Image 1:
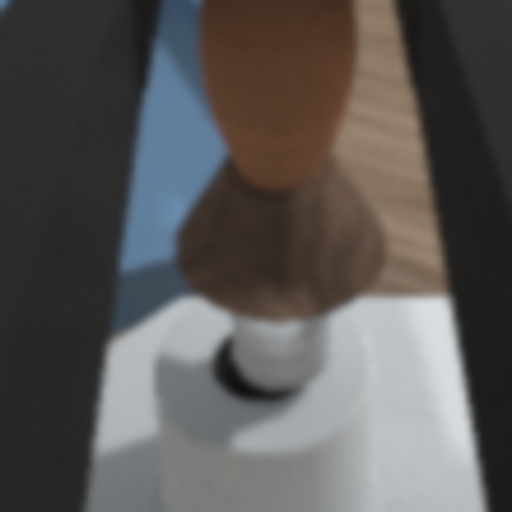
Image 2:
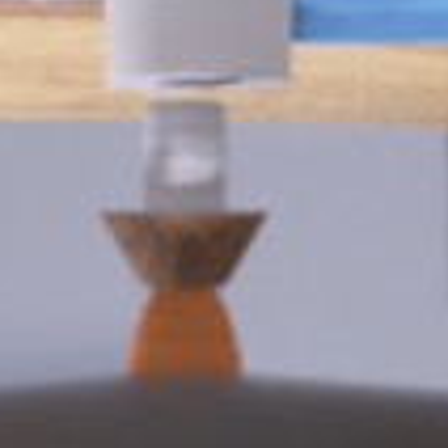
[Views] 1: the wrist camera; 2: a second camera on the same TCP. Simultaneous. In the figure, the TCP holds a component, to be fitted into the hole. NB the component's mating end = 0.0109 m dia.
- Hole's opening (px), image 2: x=200, y=83
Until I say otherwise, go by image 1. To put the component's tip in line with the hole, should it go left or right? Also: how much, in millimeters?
Left, 2 mm
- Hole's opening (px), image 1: x=263, y=361
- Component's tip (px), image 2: x=184, y=102
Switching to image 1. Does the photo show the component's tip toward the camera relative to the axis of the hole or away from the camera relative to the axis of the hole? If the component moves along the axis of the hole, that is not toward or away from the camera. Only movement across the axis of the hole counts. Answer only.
Toward
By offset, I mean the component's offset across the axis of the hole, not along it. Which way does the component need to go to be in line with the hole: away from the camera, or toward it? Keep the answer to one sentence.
It needs to go away from the camera.
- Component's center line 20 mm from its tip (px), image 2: x=184, y=251
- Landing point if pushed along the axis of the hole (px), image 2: x=184, y=82
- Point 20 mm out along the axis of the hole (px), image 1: x=255, y=210
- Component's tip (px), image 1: x=282, y=351
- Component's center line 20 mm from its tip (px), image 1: x=280, y=199
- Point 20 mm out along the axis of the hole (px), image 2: x=203, y=230
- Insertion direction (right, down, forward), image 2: [-0.02, -0.98, -0.22]
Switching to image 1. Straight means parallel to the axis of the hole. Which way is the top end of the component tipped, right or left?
It's tipped right.
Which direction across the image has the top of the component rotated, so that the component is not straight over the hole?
Right
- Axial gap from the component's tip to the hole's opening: 3 mm
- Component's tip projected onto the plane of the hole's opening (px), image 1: x=282, y=370
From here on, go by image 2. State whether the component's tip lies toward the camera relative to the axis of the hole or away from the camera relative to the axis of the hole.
Toward
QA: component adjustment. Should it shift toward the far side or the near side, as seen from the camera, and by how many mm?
Far side, 1 mm
